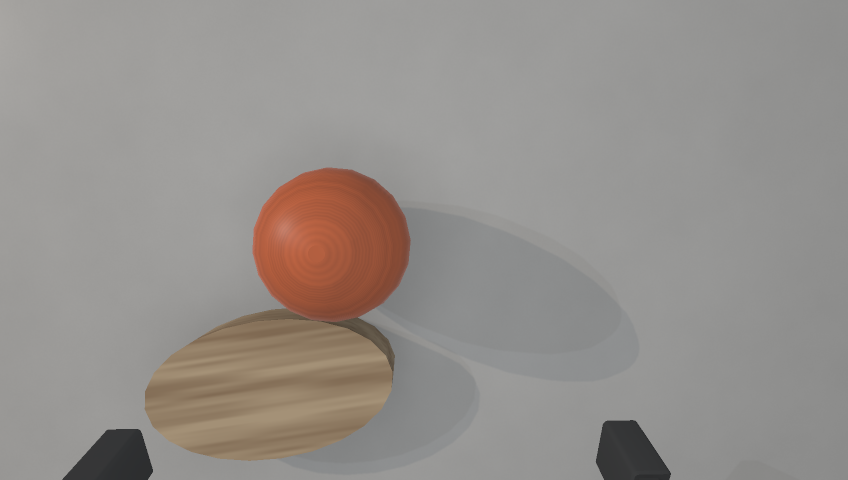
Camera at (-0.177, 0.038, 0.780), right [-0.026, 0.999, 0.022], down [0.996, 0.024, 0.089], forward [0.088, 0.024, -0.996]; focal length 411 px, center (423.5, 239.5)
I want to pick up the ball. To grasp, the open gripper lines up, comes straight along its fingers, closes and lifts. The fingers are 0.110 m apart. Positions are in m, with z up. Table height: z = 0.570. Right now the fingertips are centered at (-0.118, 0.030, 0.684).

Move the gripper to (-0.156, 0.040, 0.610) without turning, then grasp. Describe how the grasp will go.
A finger hits the ball on the way in.

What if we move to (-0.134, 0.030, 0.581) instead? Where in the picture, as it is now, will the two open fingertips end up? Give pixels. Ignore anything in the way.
(284, 291) and (507, 289)

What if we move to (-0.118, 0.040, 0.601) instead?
(290, 338) and (536, 335)

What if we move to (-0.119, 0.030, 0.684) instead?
(148, 443) and (598, 434)

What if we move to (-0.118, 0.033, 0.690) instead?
(141, 466) and (619, 457)
